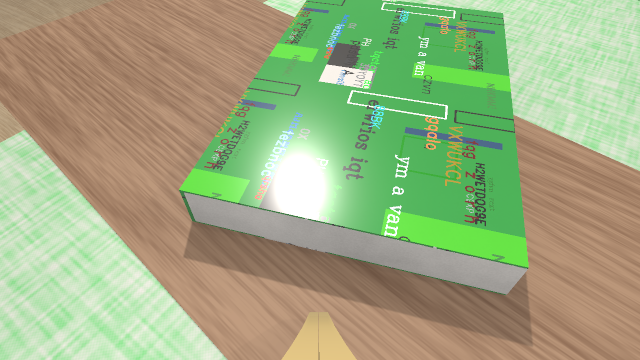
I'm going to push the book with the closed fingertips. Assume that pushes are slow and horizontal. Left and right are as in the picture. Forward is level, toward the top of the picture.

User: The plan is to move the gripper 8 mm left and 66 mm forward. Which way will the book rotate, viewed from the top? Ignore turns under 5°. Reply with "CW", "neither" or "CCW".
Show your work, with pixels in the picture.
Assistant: The push goes from (318, 316) to (303, 184).
In the picture, it goes mostly up.
The center of mass is at (379, 95). Projected to the push's height, it's at (378, 101).
The push's line passes left of the center of mass.
Pushing up, left of the center of mass, turns it clockwise.
Answer: CW

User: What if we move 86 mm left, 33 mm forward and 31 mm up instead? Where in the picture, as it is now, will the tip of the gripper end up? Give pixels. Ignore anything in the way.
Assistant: (87, 197)

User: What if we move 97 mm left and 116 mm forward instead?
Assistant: (150, 118)

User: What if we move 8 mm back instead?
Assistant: (318, 338)
